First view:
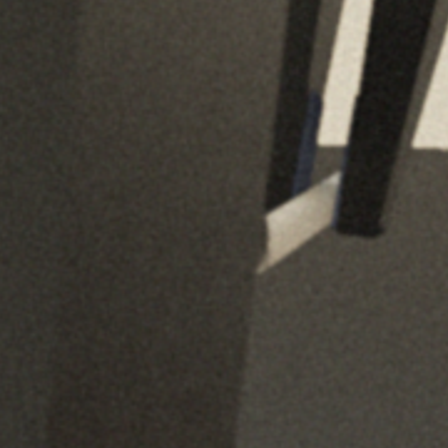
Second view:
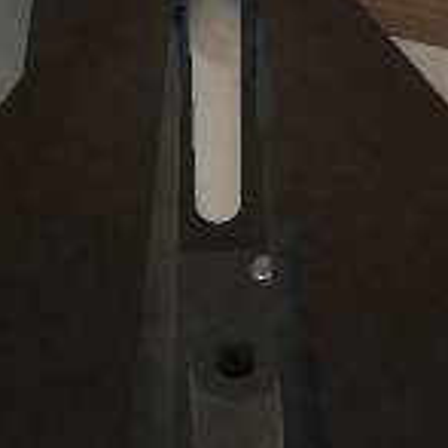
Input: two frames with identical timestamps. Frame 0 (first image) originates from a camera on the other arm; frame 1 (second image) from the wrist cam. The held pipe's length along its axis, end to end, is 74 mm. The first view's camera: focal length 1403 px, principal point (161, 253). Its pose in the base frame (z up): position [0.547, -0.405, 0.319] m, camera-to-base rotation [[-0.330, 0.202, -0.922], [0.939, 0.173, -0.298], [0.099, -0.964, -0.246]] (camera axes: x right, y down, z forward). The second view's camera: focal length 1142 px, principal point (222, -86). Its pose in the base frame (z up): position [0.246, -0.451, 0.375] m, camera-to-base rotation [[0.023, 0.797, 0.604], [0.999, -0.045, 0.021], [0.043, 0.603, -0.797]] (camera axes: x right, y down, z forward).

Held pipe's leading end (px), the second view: (218, 204)
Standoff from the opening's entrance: 24.2 mm
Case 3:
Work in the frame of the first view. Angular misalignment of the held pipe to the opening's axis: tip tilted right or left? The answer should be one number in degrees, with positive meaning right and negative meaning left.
-0.9
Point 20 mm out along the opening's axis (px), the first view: (259, 201)
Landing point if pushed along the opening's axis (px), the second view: (222, 309)
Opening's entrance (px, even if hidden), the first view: (212, 230)
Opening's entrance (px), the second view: (236, 358)
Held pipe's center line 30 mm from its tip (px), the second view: (215, 41)
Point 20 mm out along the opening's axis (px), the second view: (234, 273)
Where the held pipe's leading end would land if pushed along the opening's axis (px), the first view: (191, 295)
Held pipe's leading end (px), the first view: (248, 254)
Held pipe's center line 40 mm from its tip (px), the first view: (320, 206)
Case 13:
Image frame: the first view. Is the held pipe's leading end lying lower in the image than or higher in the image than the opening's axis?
Lower
